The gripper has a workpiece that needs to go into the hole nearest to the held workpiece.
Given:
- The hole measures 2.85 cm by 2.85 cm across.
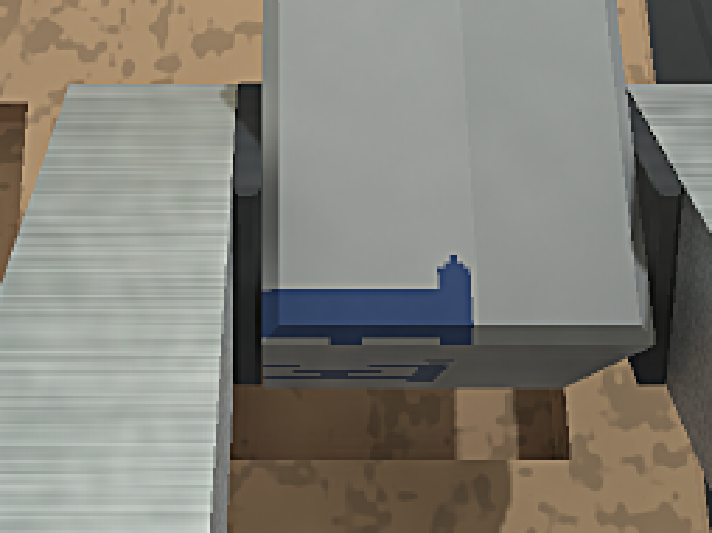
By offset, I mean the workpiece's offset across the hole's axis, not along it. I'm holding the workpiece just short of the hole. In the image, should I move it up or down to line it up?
down
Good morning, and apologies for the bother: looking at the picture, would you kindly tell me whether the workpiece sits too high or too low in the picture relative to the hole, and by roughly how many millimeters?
Too high, by 1.5 mm
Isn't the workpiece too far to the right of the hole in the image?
Yes
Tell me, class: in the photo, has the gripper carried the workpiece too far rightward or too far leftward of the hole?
It has carried it too far rightward.
